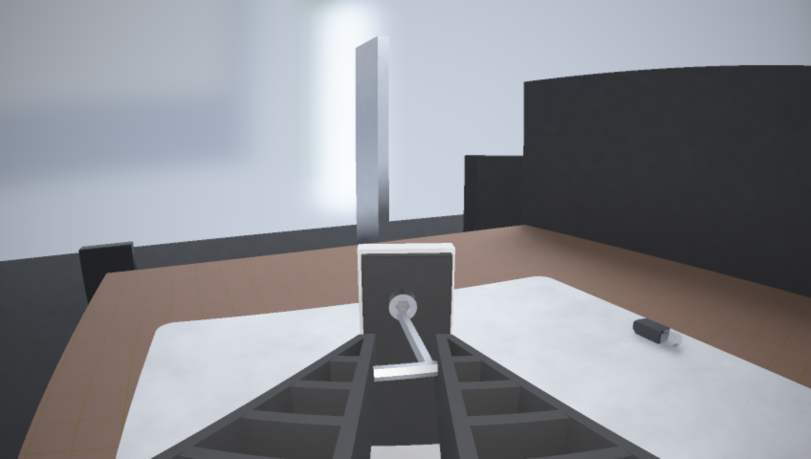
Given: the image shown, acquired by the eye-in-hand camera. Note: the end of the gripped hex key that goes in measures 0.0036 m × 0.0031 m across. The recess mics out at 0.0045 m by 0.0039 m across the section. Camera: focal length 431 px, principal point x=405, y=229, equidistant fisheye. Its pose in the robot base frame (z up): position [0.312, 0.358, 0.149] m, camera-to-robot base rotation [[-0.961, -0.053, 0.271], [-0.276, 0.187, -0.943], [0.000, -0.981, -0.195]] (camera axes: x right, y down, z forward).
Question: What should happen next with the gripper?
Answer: Swing the gripped hex key's back end 7.5° to the left, pivoting on its leading end. Shift the gripped hex key 0.5 mm to the right and 1.6 mm toward the viewer. Then slide it straight in.

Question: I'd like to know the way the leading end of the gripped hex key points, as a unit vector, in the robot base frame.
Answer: [0.44, -0.90, -0.04]

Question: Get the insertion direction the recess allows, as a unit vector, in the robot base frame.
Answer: [0.33, -0.95, 0.00]

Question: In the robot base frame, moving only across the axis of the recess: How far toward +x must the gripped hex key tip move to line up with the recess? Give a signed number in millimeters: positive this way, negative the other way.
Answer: -0.3

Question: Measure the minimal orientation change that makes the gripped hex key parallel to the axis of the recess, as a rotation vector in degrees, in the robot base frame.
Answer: [-2, -1, -7]
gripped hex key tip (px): x=402, y=315
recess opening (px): x=402, y=307
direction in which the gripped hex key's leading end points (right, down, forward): [-0.18, -0.15, 0.97]
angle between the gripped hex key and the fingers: 10.8°
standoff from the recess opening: 2.3 mm
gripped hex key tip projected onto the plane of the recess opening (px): x=401, y=312
